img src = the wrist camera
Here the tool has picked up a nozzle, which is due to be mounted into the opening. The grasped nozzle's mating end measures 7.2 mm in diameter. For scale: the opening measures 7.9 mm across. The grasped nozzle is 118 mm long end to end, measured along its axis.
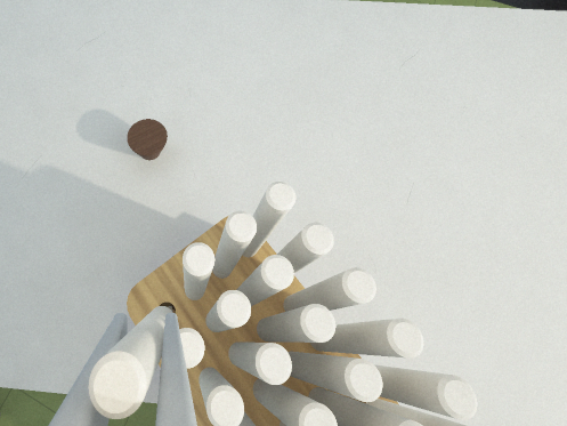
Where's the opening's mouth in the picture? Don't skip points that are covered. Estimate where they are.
[166, 312]
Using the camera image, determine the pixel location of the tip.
[170, 307]
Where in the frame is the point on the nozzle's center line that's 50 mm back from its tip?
[159, 323]
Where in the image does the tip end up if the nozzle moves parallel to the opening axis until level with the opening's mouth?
[170, 308]
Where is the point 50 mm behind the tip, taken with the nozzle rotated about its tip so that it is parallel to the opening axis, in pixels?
[164, 296]
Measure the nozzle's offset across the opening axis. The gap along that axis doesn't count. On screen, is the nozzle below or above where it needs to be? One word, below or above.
above
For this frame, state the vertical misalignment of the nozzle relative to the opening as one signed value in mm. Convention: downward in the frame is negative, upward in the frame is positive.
+1.5 mm
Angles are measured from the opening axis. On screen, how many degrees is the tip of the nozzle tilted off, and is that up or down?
9°, up
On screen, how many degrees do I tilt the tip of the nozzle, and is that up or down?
9°, down
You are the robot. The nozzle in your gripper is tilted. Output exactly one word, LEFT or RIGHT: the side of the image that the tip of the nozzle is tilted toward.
RIGHT
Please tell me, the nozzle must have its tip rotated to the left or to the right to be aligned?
To the left.
